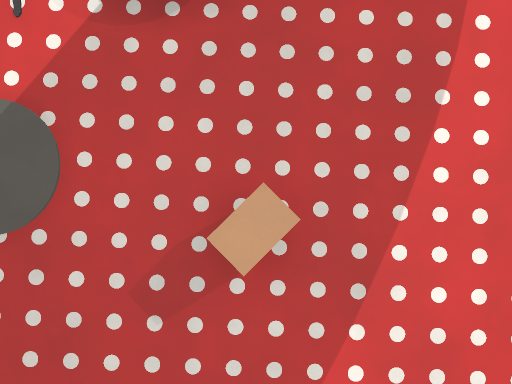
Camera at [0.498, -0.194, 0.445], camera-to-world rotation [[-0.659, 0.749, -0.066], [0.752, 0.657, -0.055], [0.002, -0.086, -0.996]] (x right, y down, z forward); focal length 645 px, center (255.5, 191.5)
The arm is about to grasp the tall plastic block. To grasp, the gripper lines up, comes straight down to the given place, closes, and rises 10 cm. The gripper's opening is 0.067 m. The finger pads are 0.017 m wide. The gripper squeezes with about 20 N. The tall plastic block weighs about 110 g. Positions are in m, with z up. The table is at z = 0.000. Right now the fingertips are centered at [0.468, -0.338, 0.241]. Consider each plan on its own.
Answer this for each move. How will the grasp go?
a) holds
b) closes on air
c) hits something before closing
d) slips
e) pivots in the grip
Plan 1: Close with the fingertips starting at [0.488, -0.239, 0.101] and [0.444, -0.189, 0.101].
b
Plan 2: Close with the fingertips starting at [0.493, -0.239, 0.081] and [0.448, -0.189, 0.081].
d
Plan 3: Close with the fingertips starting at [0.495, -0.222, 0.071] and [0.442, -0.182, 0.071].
c
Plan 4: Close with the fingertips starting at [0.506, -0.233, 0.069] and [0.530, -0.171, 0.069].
d
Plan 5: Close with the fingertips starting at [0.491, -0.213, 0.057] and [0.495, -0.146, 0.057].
c
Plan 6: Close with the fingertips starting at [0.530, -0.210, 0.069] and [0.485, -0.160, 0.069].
d
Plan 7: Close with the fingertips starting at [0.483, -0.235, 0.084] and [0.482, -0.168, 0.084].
a
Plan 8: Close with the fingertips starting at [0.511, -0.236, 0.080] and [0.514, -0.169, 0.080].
a
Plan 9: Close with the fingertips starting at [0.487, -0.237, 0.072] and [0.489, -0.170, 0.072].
a
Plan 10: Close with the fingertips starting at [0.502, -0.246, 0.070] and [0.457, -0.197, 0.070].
d
